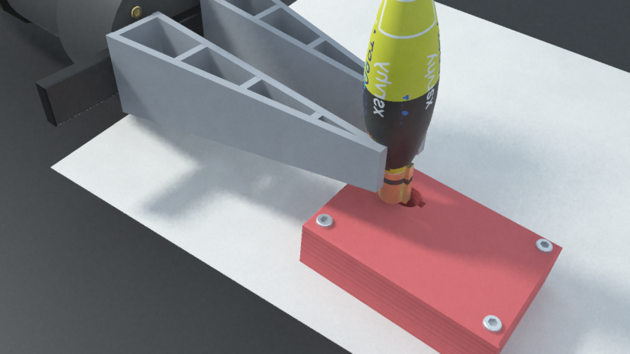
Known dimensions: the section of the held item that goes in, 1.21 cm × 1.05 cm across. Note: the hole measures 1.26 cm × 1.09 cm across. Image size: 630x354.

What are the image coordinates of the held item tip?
[392, 193]
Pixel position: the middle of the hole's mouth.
[407, 195]
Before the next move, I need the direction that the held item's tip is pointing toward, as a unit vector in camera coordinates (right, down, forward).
[0.05, 0.62, 0.78]
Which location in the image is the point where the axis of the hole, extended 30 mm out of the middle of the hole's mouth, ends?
[422, 135]
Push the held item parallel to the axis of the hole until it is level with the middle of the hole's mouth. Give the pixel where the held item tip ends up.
[391, 197]
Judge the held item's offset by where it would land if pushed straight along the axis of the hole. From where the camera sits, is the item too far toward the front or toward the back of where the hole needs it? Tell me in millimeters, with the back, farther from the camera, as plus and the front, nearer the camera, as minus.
-3 mm
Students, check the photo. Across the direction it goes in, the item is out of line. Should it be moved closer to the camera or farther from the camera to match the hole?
Farther
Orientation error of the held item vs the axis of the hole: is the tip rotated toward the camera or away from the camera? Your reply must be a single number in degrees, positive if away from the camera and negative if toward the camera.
8
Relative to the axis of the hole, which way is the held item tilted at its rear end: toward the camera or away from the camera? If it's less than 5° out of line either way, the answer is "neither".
toward
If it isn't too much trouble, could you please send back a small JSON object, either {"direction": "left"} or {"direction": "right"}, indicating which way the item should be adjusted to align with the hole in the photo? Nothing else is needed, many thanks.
{"direction": "right"}
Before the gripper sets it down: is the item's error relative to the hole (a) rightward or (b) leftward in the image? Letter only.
b
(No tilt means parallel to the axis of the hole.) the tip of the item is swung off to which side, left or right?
right
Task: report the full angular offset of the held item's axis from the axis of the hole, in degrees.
9°
